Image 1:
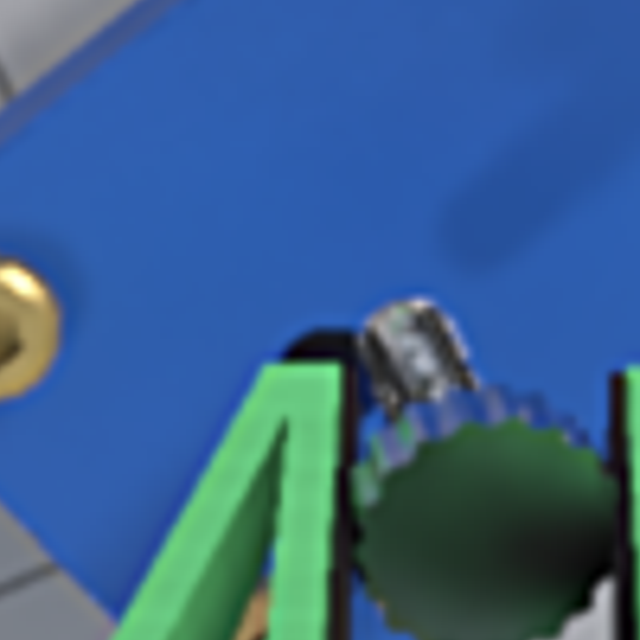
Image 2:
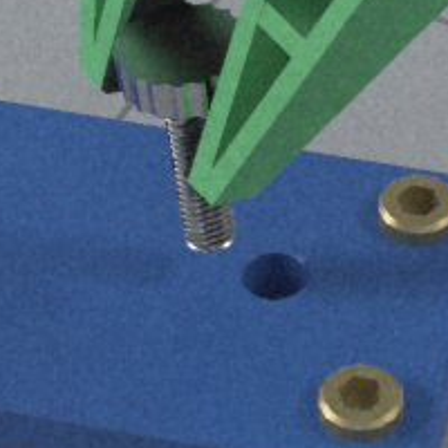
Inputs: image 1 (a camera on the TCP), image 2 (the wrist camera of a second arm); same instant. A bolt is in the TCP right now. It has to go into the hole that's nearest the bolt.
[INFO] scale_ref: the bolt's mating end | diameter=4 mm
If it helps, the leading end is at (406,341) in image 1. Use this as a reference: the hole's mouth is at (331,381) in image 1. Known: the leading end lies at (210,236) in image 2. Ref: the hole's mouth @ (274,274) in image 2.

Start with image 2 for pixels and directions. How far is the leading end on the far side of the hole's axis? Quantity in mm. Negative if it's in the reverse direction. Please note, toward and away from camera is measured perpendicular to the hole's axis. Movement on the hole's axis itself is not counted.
0.5
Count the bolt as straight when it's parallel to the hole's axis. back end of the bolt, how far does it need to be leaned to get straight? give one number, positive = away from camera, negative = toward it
-6°
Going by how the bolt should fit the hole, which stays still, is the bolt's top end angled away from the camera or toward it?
The top end is angled 6 degrees away from the camera.
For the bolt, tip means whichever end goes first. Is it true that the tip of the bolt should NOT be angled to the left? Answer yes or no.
no
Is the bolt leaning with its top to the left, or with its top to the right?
Top to the left
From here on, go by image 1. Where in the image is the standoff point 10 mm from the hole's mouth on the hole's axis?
(338,483)
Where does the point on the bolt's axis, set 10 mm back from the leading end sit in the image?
(450,444)
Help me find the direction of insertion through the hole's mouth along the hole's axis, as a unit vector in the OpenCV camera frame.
[-0.06, -0.35, 0.93]
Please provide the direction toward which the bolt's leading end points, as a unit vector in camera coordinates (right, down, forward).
[-0.17, -0.36, 0.92]
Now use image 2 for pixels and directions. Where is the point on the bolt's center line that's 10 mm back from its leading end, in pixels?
(195,132)
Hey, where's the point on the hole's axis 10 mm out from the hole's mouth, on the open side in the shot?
(270,182)
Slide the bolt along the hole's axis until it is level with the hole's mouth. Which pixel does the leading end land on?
(213,272)
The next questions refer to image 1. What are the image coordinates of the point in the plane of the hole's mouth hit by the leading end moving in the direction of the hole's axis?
(401,304)
